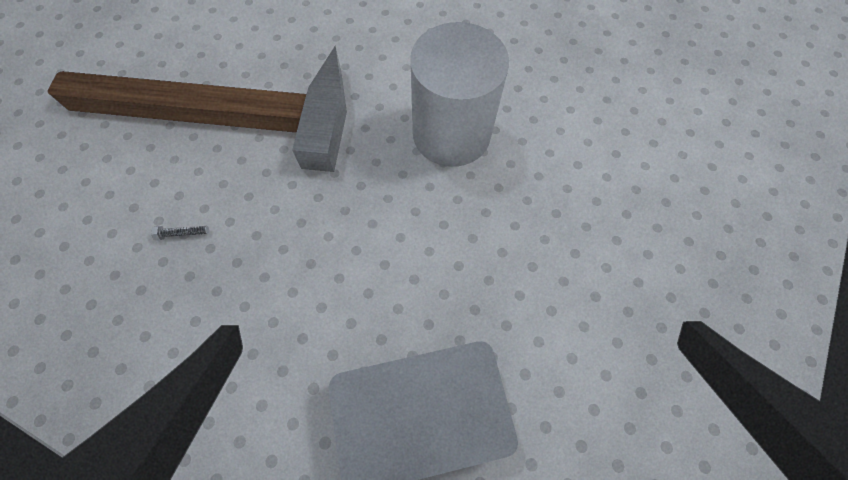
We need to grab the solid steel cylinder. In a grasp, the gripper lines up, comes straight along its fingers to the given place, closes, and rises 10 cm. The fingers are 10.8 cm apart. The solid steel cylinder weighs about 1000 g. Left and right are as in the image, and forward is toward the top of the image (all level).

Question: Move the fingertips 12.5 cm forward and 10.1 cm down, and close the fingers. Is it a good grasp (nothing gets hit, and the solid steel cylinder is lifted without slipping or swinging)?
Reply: No

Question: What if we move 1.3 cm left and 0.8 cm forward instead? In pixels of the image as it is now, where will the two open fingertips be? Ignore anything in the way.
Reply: (193, 305) and (621, 301)

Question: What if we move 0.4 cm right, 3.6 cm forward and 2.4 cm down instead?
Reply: (297, 237) and (628, 235)

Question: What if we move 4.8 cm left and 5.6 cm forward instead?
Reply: (105, 142) and (477, 141)

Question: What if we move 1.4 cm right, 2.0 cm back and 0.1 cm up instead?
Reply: (289, 426) and (763, 421)
